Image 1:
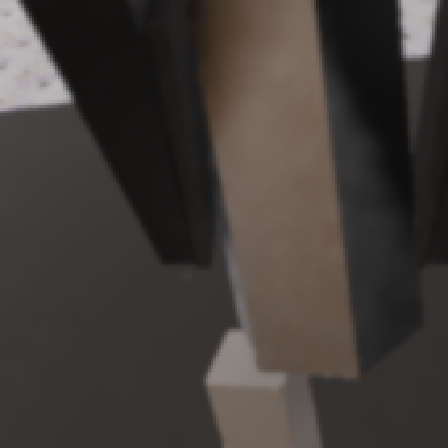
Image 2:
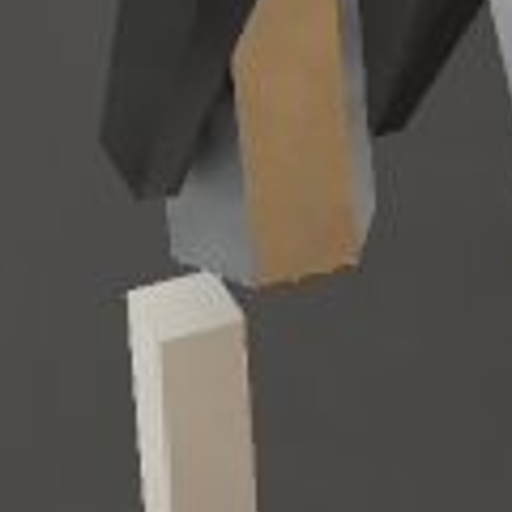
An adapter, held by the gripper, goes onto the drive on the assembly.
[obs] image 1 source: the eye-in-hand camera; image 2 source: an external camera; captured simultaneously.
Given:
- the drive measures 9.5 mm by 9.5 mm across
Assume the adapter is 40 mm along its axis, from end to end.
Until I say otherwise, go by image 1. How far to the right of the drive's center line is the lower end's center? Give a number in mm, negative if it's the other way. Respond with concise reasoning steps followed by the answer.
Lower end at [328, 324], drive at [253, 357]
Gap along the axis ≈ 5.5 mm
Pushed straight on, it lands at [334, 360]
Its miss has a component of 78.9 px to the right
Scale that way ≈ 8.46 px/mm
Offset = 78.9 / 8.46 = 9.3 mm
Answer: 9.3

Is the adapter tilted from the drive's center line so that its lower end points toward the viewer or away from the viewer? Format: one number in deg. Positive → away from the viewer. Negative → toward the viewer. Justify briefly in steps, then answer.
If it were straight, the adapter would be seen about 51° from end-on
It's seen about 55° from end-on
Its top leans 55 - 51 = 4° away from the viewer, so its lower end points toward the viewer
Answer: -4

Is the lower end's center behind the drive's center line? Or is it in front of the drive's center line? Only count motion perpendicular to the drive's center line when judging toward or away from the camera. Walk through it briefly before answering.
Image 1: lower end at [328, 324], drive at [253, 357]
Image 2: lower end at [274, 234], drive at [185, 305]
Let g be the gap along the axis, d the offset away from image 1's camera, and s the offset to the right in image 1
s ≈ 9.3 mm
In image 1 it looks 1.5 mm out along the axis: 0.76 g + 0.65 d - 0.04 s = 1.5
In image 2 it looks 9.4 mm across the axis (right is positive): -0.63 d + 0.77 s = 9.4
Solving: g = 5.5 mm, d = -3.6 mm
Answer: In front

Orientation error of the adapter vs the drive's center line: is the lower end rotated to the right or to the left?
Left
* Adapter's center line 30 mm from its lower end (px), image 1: [292, 66]
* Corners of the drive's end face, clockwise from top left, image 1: [228, 330], [300, 333], [281, 388], [203, 384]
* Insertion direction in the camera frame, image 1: [0.14, 0.84, 0.52]
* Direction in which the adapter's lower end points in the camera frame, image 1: [0.12, 0.89, 0.45]
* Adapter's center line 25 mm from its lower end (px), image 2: [253, 13]
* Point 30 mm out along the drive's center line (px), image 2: [166, 53]
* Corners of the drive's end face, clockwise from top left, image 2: [124, 292], [213, 269], [246, 319], [156, 342]
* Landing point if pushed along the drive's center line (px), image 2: [277, 280]
